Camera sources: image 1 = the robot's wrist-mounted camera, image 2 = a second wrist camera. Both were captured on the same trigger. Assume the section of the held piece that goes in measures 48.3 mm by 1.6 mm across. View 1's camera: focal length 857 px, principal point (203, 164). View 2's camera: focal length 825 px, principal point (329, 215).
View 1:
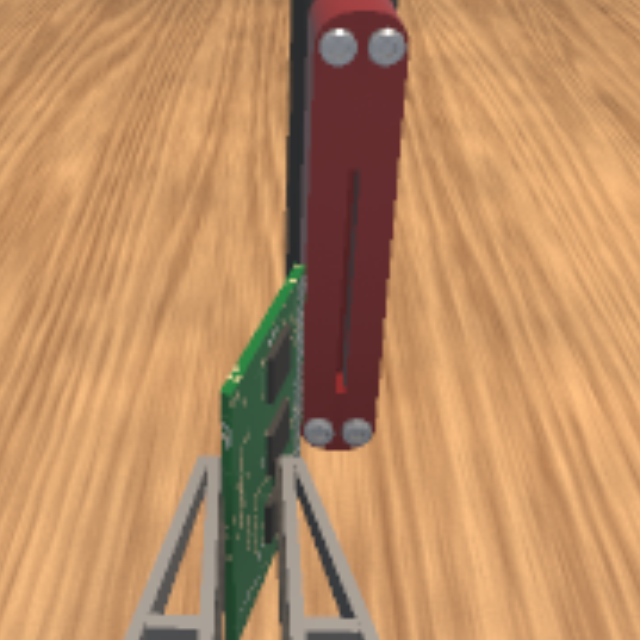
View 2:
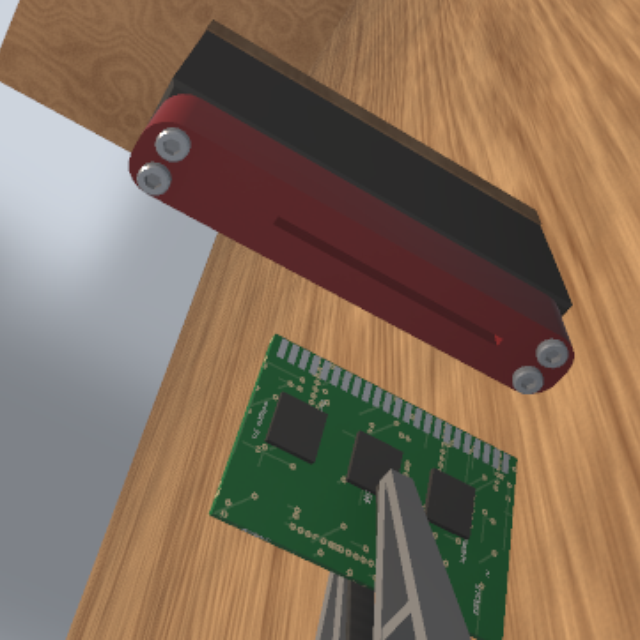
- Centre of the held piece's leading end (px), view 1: (297, 387)
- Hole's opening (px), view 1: (346, 289)
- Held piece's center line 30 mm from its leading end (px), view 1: (232, 523)
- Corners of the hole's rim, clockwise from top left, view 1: (348, 170), (360, 170), (345, 392), (335, 392)
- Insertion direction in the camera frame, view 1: [0.04, -0.45, 0.89]
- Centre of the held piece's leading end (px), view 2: (398, 399)
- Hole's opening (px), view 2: (391, 283)
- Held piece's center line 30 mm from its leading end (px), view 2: (362, 572)
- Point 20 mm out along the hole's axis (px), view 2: (394, 348)
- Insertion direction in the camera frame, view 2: [0.04, -0.45, 0.89]
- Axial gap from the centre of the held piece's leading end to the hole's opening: 18 mm
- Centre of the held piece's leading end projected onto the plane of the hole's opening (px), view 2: (395, 337)
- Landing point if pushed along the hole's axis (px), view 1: (292, 320)

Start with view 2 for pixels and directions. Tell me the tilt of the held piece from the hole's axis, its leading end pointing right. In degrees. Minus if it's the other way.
12

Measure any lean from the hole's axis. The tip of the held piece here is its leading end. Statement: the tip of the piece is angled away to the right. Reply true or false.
true

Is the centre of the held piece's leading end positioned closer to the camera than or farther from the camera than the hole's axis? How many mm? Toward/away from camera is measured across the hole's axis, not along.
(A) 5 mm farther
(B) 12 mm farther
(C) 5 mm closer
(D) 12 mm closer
B

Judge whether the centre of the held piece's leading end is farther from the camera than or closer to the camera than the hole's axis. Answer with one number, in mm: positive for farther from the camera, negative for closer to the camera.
12

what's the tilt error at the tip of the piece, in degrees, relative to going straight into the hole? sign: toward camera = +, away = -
+17°

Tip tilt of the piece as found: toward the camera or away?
As found, the tip is tilted 17° toward the camera.

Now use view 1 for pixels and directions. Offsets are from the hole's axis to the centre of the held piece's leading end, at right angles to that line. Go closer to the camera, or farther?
Closer.

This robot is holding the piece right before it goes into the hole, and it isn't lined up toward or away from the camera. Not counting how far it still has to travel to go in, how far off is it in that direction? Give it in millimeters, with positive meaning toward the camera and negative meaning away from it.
-6 mm
